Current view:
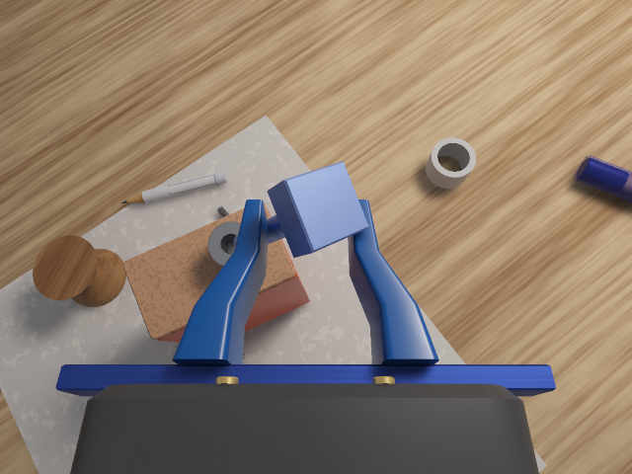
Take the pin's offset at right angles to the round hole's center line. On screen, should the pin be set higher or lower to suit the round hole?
higher

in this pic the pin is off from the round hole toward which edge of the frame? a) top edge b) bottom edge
b

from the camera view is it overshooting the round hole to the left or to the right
to the right

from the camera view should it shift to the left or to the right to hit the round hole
to the left

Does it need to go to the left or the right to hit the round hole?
left

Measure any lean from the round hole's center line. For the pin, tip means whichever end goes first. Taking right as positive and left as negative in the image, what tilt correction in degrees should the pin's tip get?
29°

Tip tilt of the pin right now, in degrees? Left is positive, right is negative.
+29°
